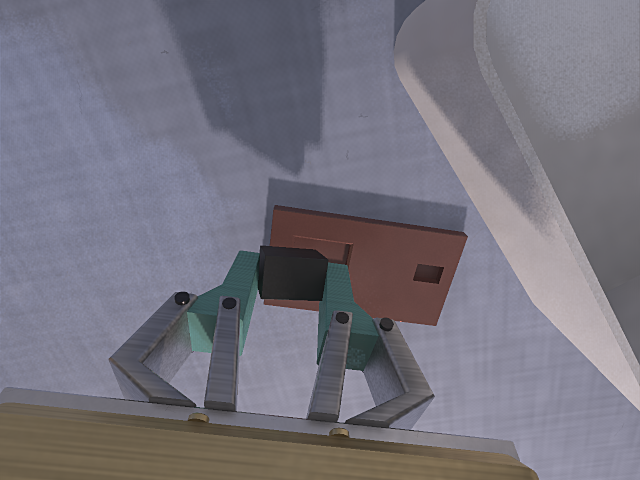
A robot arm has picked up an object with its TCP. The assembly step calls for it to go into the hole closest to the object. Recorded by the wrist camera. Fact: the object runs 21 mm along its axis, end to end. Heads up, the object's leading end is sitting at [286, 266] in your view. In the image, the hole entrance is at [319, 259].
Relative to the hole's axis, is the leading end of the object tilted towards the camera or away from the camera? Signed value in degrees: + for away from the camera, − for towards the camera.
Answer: 15
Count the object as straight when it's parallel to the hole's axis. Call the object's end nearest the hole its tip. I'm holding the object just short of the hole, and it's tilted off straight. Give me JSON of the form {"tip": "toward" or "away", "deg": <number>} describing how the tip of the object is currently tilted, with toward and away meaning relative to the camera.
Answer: {"tip": "away", "deg": 15}
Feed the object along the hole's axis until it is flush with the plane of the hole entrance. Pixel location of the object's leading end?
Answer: [288, 252]
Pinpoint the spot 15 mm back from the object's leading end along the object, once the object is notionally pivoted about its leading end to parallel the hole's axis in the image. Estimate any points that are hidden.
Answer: [283, 283]
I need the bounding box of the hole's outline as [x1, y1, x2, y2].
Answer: [290, 237, 350, 280]
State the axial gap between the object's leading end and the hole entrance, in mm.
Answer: 14.3
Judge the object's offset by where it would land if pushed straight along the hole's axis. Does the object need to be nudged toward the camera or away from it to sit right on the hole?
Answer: Away from it
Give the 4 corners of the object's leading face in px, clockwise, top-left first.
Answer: [260, 245], [315, 249], [311, 285], [256, 283]
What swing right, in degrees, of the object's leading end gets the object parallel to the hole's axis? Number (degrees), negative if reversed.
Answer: 13
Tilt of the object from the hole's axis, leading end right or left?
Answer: Left
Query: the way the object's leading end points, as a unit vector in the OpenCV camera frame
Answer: [-0.25, -0.16, 0.95]
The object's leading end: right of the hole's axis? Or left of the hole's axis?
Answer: Left
